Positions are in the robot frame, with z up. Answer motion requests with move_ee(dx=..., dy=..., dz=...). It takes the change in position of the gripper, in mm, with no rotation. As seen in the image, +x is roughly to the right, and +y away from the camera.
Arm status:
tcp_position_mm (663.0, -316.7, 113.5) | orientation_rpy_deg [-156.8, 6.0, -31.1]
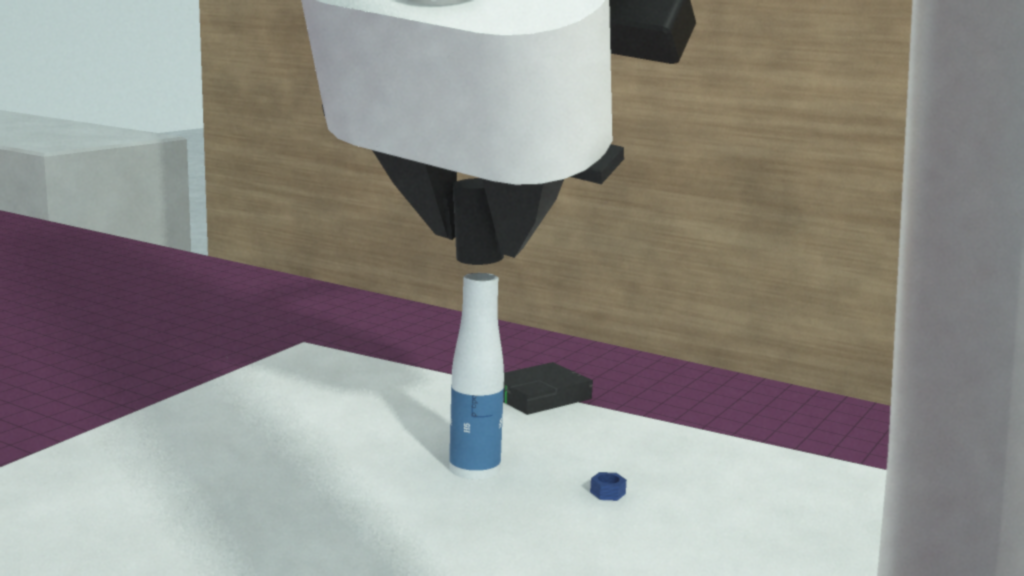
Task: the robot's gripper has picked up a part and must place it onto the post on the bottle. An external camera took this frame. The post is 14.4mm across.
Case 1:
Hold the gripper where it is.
move_ee(dx=0.0, dy=0.0, dz=0.0)
